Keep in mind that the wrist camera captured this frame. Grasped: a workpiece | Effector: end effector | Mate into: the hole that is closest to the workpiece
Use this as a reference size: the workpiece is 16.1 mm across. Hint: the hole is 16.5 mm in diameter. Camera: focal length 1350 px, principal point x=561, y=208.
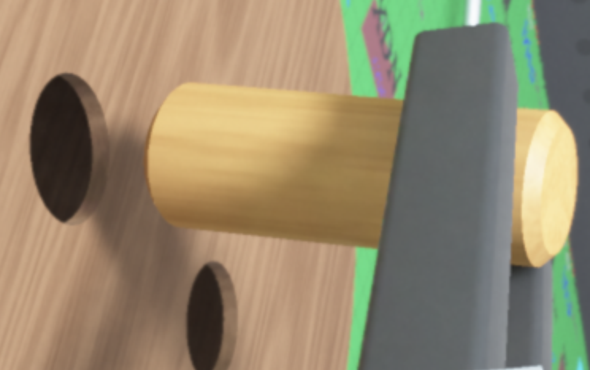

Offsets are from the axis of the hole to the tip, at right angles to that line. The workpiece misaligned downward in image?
Yes
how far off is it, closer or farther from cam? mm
farther, 5 mm
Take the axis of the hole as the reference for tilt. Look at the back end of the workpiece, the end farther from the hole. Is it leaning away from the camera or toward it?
Toward it
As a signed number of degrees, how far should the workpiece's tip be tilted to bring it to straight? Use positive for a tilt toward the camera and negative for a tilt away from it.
+6°
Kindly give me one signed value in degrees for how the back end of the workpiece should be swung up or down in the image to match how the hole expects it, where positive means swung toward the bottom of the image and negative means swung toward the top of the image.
-6°
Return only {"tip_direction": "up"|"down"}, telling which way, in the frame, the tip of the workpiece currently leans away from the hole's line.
{"tip_direction": "up"}
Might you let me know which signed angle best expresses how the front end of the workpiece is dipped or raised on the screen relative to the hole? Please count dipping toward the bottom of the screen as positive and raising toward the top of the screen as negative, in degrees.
-6°
